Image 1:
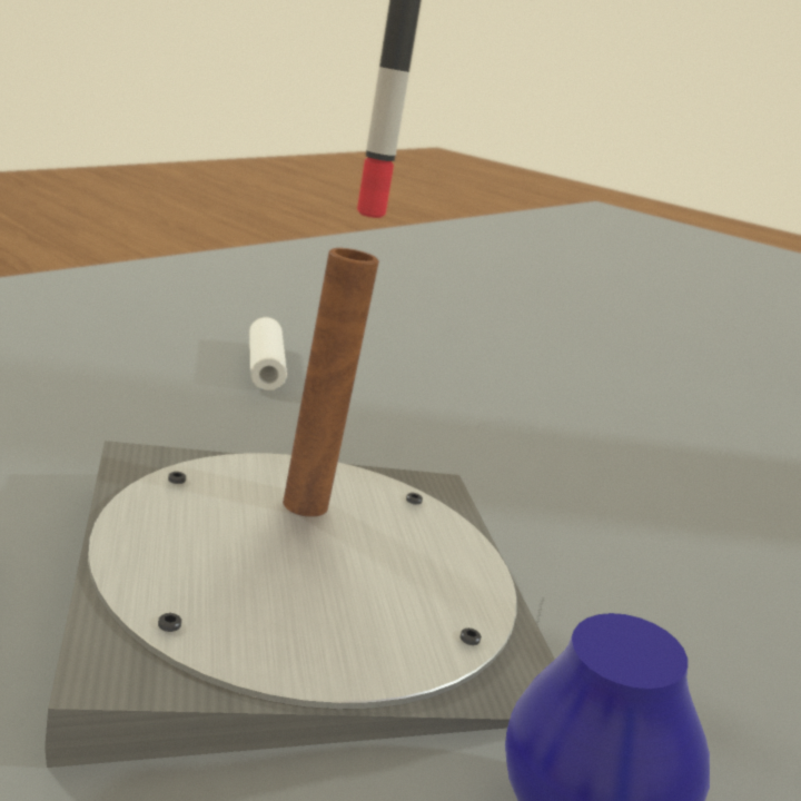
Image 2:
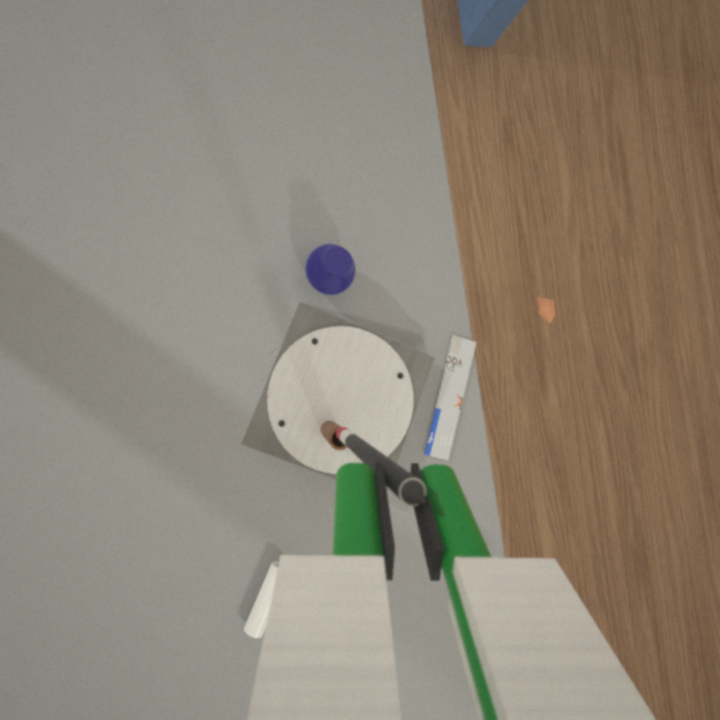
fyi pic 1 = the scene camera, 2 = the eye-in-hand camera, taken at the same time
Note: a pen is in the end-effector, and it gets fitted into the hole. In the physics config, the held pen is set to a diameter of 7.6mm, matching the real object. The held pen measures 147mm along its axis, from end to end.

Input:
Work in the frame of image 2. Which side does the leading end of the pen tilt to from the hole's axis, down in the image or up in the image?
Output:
up

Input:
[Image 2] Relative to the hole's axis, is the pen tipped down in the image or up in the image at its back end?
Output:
down

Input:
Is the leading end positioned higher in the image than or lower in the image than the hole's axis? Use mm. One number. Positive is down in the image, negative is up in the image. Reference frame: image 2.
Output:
-4

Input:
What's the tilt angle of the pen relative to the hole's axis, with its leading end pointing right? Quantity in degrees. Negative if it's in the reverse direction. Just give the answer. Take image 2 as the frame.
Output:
-1.2

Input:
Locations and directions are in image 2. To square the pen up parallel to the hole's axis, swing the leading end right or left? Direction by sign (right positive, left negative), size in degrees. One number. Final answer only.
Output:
1.2
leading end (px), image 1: (370, 215)
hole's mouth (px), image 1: (354, 255)
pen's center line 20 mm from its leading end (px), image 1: (383, 137)
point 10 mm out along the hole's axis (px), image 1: (361, 218)
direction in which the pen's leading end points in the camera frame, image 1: [-0.17, 0.92, 0.36]
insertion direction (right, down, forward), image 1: [-0.21, 0.90, 0.37]
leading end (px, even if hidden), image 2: (342, 433)
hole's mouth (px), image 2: (340, 439)
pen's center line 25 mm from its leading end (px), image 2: (349, 438)
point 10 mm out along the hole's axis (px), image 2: (341, 440)
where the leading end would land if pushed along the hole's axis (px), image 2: (340, 431)
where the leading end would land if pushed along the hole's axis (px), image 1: (361, 260)

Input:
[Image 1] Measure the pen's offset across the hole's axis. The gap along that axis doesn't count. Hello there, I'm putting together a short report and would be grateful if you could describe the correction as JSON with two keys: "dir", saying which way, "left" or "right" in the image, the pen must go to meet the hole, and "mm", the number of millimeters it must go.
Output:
{"dir": "left", "mm": 2}

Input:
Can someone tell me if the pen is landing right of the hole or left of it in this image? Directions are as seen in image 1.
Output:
It's landing right of it.
